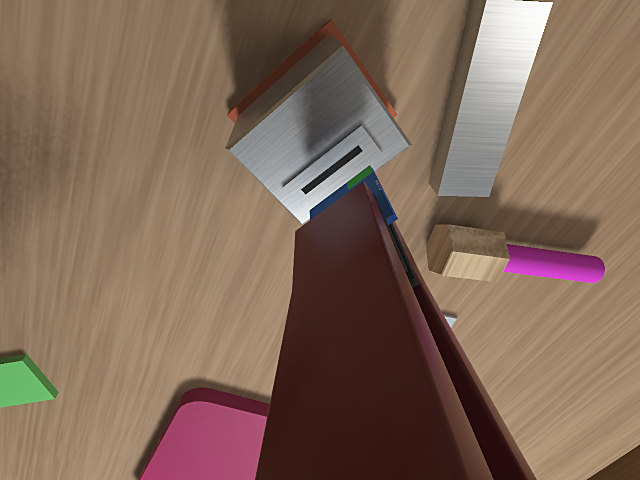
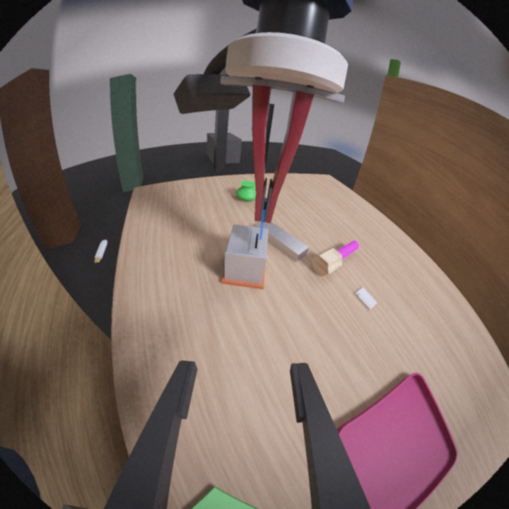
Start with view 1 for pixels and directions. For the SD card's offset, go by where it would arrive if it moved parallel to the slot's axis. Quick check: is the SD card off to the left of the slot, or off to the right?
It's off to the right.
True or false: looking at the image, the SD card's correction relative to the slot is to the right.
False
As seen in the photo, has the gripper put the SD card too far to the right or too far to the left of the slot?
It has put it too far to the right.
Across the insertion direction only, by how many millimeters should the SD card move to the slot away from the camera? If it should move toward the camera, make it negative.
-2.6 mm
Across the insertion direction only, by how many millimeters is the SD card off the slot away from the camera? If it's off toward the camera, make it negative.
+2.6 mm
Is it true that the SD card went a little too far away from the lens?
Yes
